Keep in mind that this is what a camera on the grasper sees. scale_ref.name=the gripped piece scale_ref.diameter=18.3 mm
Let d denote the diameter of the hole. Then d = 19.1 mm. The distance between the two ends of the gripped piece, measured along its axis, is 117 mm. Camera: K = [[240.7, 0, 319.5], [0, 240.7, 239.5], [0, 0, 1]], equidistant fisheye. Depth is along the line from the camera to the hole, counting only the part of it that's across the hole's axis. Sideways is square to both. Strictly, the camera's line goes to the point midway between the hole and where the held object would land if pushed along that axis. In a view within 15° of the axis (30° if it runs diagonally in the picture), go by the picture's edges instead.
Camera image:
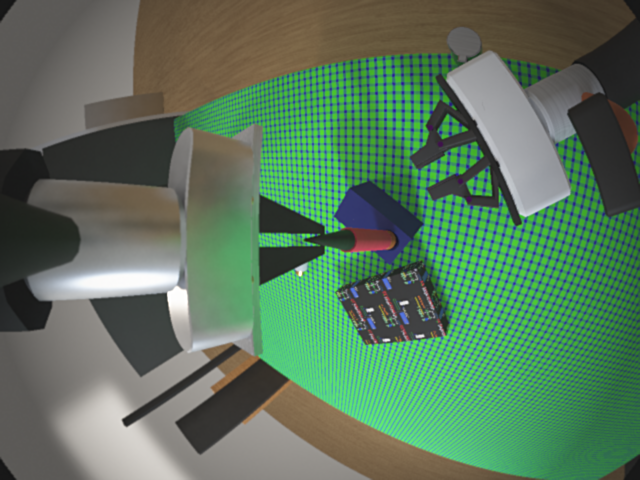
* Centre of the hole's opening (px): [388, 240]
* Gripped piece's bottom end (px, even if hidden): [387, 239]
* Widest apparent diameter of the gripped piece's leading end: 17 px
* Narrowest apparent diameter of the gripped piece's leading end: 15 px
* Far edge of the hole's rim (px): [382, 245]
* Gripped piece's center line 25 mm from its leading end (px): [376, 239]
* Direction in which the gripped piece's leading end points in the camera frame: [0.64, 0.00, 0.77]
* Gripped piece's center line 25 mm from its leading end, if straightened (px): [377, 249]
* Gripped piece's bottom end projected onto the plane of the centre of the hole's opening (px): [388, 238]
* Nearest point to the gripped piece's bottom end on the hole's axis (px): [387, 241]
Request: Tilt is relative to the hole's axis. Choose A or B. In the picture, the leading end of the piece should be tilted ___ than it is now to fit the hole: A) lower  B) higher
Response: B
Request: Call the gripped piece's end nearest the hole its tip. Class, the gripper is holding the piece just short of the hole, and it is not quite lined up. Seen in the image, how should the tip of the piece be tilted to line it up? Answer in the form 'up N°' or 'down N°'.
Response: up 16.0°
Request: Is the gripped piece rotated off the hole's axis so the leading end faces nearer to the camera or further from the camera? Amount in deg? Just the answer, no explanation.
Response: 13.5° further
